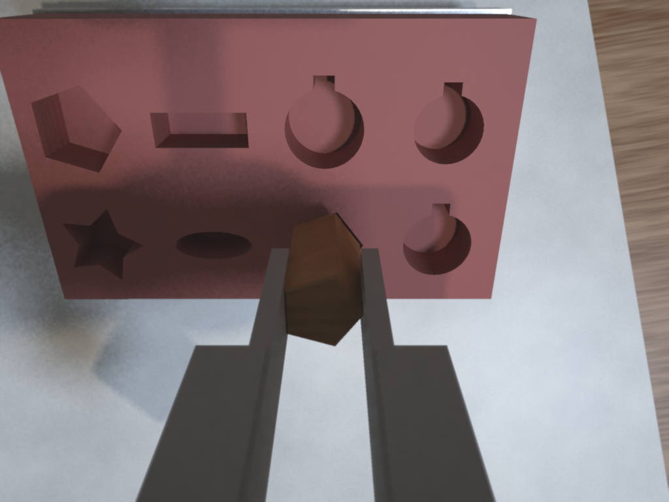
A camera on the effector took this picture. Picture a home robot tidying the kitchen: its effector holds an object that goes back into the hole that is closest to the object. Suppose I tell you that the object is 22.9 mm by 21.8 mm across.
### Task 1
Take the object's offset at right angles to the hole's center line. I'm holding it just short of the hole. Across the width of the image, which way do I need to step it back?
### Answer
To the right.
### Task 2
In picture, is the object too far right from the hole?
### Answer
No
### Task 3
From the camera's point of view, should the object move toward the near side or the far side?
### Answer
Toward the far side.
